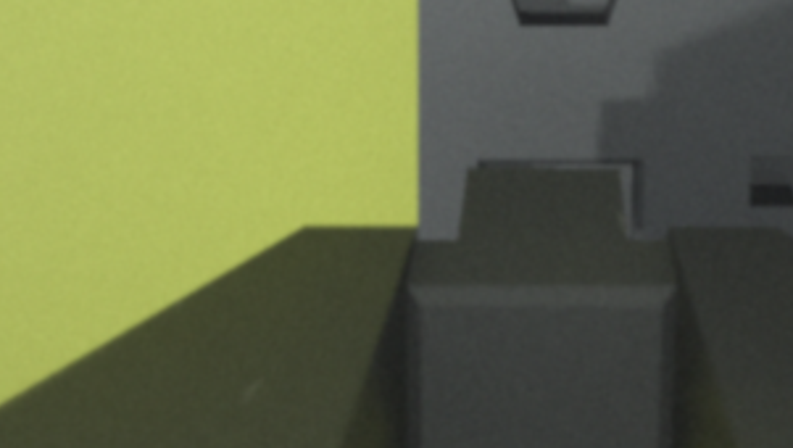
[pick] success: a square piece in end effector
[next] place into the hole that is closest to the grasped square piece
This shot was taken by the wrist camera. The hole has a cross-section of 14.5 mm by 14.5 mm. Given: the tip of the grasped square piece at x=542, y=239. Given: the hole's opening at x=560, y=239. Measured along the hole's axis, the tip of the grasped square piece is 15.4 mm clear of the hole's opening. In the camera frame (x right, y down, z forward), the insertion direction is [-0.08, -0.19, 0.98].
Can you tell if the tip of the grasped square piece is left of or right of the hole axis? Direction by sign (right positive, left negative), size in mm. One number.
-2
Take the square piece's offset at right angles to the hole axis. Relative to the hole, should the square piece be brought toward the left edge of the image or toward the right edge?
It should be brought toward the right edge.
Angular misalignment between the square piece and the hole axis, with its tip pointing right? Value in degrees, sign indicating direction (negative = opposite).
1.5
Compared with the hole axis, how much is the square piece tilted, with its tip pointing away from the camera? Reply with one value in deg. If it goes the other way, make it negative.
-2.7
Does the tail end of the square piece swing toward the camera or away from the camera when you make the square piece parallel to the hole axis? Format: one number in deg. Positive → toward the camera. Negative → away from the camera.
2.7
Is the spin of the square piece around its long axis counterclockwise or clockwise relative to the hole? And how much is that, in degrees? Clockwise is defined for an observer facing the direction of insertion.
Counterclockwise, 0.1 degrees
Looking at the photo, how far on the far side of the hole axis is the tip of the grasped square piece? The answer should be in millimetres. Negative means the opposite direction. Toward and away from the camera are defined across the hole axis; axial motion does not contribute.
-6
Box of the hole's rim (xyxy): [483, 166, 637, 311]
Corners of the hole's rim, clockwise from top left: x=484, y=166, x=637, y=166, x=633, y=310, x=483, y=311
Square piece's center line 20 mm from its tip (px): x=541, y=345
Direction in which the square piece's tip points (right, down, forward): [-0.06, -0.24, 0.97]
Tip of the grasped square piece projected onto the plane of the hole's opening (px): x=539, y=182
